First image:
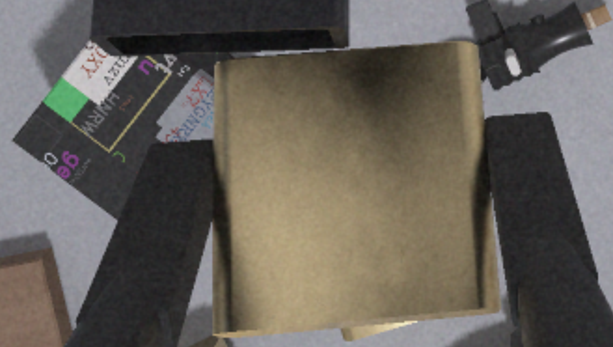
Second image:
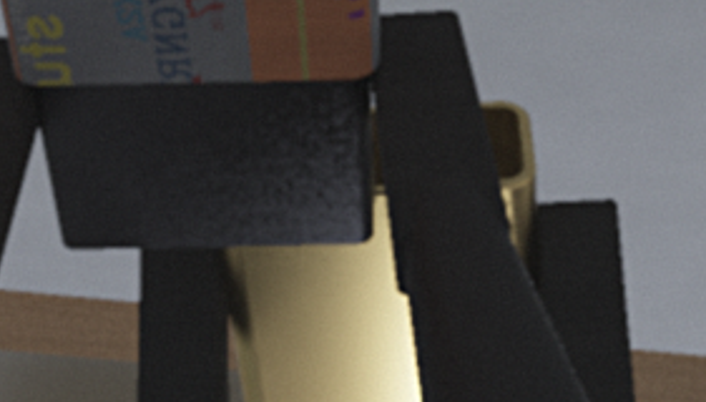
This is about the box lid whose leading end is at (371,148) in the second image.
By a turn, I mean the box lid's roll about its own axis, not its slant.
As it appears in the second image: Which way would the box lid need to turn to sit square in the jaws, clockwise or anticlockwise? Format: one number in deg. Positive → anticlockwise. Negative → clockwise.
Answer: 0
